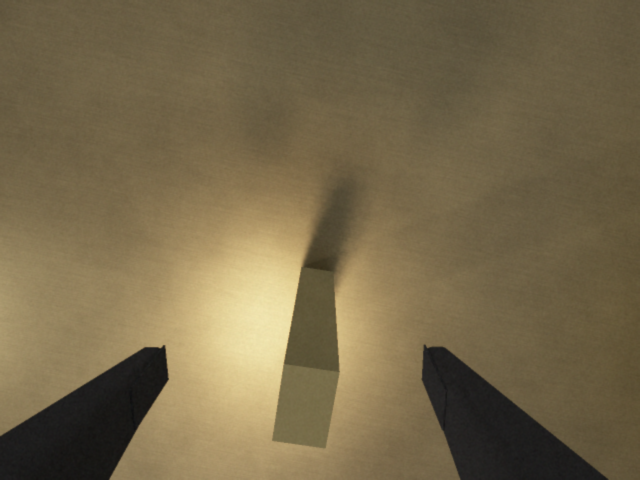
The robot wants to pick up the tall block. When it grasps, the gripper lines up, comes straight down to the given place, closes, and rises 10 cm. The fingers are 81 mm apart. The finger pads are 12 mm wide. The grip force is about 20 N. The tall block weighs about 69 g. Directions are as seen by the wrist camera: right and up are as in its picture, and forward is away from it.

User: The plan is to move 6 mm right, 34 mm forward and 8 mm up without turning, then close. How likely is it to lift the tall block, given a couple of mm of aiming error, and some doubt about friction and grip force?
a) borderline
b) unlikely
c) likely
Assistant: b

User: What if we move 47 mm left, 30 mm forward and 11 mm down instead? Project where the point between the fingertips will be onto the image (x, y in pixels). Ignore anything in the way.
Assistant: (178, 368)

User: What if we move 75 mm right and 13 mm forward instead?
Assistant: (511, 351)

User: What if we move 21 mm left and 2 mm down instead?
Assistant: (229, 369)
